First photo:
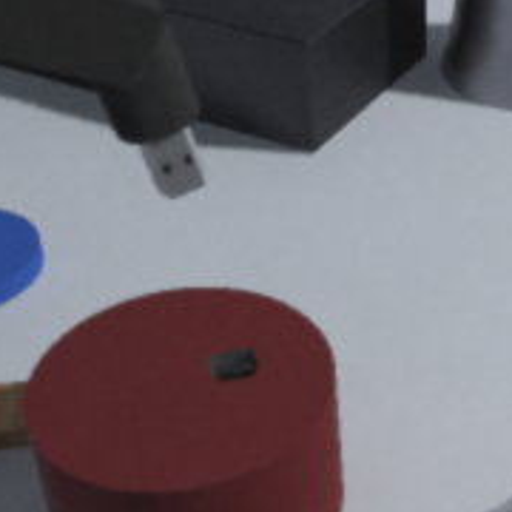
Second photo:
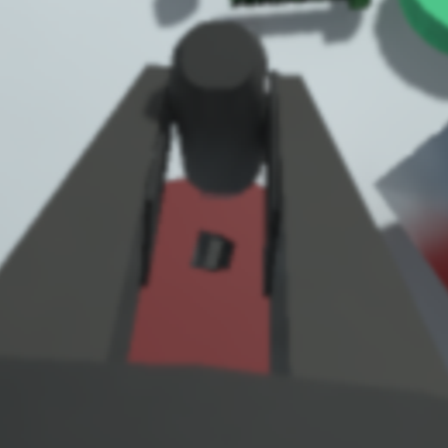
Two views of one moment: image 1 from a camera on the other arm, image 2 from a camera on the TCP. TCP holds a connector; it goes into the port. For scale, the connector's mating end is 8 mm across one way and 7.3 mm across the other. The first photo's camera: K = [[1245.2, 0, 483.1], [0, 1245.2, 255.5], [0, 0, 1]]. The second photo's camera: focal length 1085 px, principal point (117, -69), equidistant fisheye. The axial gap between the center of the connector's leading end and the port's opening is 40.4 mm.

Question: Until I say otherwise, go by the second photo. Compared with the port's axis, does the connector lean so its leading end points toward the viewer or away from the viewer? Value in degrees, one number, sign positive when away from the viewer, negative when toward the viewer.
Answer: 11

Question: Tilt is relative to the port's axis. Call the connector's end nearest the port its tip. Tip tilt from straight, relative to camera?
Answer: 11° away from the camera.

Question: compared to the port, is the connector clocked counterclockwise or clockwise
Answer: counterclockwise

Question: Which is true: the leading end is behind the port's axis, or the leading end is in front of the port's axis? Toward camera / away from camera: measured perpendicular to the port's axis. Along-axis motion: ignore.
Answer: in front

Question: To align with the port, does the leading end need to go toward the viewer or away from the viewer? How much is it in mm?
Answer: away, 4.5 mm
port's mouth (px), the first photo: (234, 365)
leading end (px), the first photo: (183, 183)
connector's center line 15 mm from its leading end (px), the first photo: (150, 103)
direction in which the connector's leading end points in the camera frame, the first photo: [0.17, 0.76, 0.62]
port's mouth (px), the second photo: (213, 252)
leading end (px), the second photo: (224, 177)
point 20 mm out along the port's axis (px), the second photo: (217, 207)
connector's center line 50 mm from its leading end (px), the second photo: (217, 57)
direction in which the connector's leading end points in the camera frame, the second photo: [0.10, 0.50, 0.86]
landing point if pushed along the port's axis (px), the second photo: (215, 273)
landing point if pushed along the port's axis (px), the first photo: (211, 375)

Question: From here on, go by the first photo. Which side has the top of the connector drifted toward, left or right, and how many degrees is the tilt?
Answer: Left, 12°

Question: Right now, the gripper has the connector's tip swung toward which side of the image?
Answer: Right

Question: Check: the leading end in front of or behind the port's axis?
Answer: in front
